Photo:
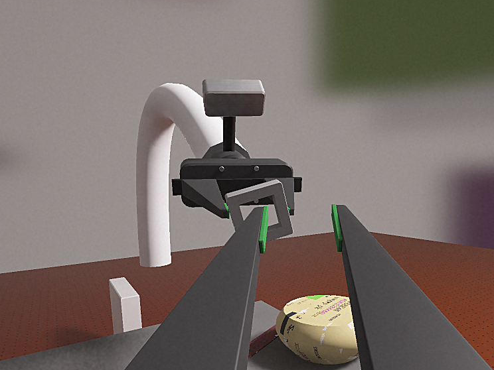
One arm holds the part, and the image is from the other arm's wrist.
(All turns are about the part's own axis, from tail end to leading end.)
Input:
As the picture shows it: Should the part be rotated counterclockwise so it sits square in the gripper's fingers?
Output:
no
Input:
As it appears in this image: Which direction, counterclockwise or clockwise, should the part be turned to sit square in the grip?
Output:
clockwise
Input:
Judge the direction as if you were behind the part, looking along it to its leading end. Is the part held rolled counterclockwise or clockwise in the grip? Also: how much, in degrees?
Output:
clockwise, 15 degrees
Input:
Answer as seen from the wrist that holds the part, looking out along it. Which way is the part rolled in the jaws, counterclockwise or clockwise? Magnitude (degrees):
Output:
clockwise, 15 degrees
